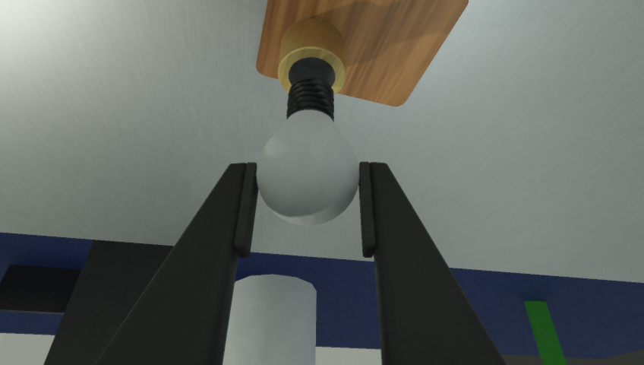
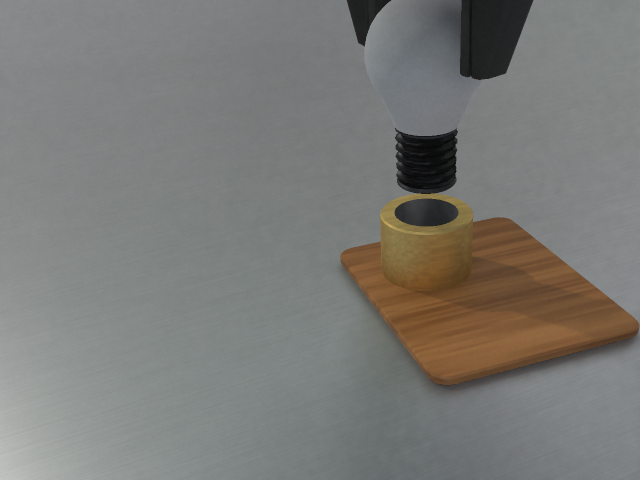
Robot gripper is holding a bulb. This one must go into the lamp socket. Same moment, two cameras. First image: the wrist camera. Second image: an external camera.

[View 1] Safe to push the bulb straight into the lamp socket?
Yes. It's lined up and straight, so guide it straight in.
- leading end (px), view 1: [311, 93]
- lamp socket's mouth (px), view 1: [311, 77]
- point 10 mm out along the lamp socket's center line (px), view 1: [311, 98]
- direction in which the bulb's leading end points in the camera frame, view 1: [0.00, -0.82, 0.57]
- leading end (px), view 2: [426, 182]
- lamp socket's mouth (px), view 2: [426, 212]
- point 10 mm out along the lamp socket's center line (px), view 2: [426, 172]
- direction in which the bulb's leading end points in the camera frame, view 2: [0.06, 0.88, 0.47]
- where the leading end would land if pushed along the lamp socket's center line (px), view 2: [426, 212]
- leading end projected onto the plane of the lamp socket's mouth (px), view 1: [311, 77]
